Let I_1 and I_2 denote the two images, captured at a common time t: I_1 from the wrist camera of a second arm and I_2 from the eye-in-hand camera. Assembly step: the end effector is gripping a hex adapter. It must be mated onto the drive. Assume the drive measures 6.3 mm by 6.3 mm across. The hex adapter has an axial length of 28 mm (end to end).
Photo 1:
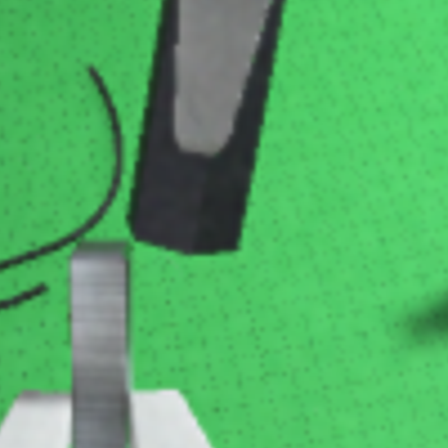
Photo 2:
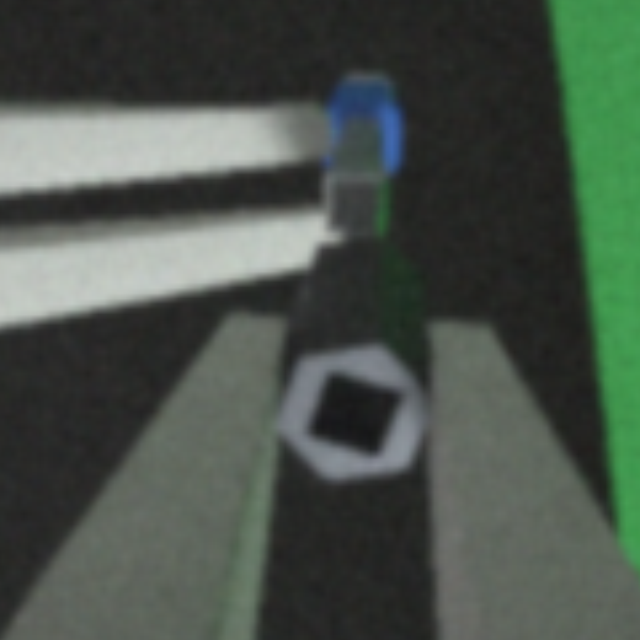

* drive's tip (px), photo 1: [101, 246]
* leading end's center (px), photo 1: [180, 237]
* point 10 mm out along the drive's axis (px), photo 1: [101, 157]
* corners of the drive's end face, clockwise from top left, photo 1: [81, 238], [128, 239], [123, 254], [73, 252]
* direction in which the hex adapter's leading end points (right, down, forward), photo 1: [-0.15, 0.96, 0.23]
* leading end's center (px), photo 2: [359, 289]
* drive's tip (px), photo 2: [355, 205]
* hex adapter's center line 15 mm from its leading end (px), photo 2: [356, 349]
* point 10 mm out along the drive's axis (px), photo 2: [353, 221]
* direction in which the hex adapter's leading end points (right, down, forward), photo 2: [0.00, -0.17, 0.99]
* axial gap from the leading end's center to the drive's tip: 1 mm
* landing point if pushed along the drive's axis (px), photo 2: [359, 287]
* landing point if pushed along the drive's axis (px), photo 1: [180, 246]

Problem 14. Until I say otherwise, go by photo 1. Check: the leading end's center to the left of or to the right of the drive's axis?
right

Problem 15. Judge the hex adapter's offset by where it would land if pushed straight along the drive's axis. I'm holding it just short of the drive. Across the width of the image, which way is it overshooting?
To the right.

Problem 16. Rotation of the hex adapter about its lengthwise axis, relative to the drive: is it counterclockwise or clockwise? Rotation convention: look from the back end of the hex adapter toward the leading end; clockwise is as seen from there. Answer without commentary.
clockwise

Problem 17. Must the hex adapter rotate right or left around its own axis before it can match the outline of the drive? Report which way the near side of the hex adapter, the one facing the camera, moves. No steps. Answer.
right

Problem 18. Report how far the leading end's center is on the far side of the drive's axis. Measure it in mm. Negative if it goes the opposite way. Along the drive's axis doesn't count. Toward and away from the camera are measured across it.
0

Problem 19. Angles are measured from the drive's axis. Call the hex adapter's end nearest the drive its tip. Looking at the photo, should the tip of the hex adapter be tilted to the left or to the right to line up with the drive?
To the right.

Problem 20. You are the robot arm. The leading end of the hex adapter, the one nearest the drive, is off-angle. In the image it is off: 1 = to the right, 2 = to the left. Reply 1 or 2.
2

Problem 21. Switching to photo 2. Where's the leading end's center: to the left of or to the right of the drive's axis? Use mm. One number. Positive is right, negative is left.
0
